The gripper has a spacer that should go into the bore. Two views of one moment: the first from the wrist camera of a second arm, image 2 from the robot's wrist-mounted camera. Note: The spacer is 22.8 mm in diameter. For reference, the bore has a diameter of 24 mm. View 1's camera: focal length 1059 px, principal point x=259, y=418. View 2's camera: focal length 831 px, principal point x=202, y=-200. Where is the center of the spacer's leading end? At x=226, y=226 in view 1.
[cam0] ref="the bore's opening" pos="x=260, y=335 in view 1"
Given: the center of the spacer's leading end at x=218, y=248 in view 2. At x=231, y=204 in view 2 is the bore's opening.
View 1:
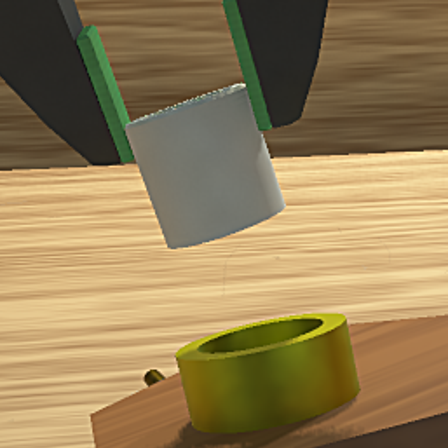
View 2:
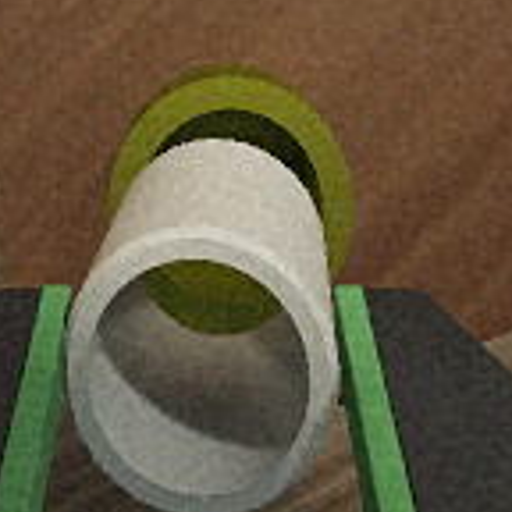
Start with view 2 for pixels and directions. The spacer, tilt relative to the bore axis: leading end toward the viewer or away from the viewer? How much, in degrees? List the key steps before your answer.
If it were straight, the spacer would be seen about 18° from end-on
It's seen about 24° from end-on
Its back end leans 24 - 18 = 6° away from the viewer, so its leading end points toward the viewer
Final answer: Toward, 6 deg
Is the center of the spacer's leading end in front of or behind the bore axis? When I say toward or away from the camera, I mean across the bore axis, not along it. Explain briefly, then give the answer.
View 2: leading end at x=218, y=248, bore at x=231, y=204
View 1: leading end at x=226, y=226, bore at x=260, y=335
Let g be the gap along the axis, d the offset away from view 2's camera, and s the offset to the right in view 2
s ≈ -1.9 mm
In view 2 it looks 4.0 mm out along the axis: 0.27 g + 0.96 d + 0.03 s = 4.0
In view 1 it looks 20.7 mm out along the axis: 0.99 g - 0.17 d - 0.02 s = 20.7
Solving: g = 20.6 mm, d = -1.6 mm
Final answer: In front
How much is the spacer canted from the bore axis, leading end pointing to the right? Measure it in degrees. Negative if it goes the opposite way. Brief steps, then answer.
Leading end at x=218, y=248
20 mm back along its center line: x=200, y=357
If it were straight, that would be at x=222, y=330
The difference has a component of 24.4 px to the left
At about 11.94 px/mm, that's 24.4 / 11.94 = 2.0 mm
Its back end leans asin(2.0 / 20) = 6° that way, so its leading end points to the right
Final answer: 6
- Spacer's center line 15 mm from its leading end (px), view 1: x=198, y=145
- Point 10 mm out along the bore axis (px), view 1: x=248, y=282
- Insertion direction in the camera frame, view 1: [0.21, 0.95, 0.24]
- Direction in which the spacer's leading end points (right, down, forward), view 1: [0.32, 0.89, 0.32]
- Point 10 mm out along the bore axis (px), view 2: x=233, y=229
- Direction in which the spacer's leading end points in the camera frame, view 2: [0.09, 0.08, 0.99]
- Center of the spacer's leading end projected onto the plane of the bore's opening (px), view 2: x=215, y=193
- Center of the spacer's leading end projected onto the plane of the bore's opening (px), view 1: x=250, y=335
